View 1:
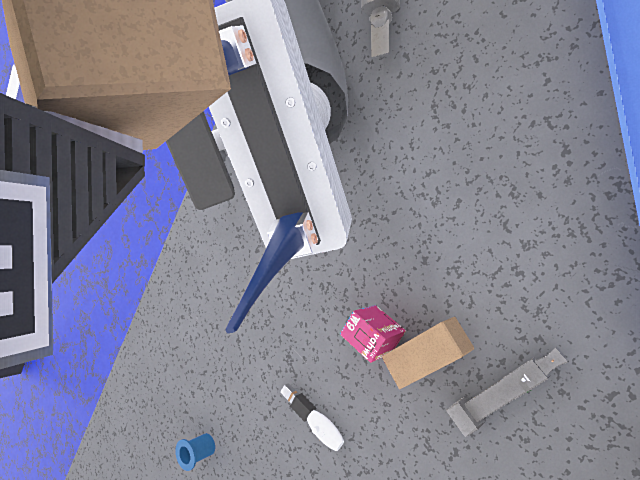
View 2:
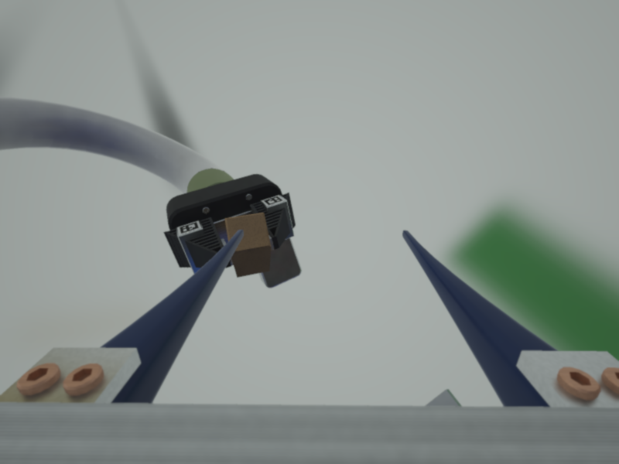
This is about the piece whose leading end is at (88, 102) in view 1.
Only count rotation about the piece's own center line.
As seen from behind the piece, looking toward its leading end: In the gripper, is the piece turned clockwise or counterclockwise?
Counterclockwise
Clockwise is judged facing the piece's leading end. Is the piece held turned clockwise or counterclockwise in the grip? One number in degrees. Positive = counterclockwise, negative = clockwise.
-12
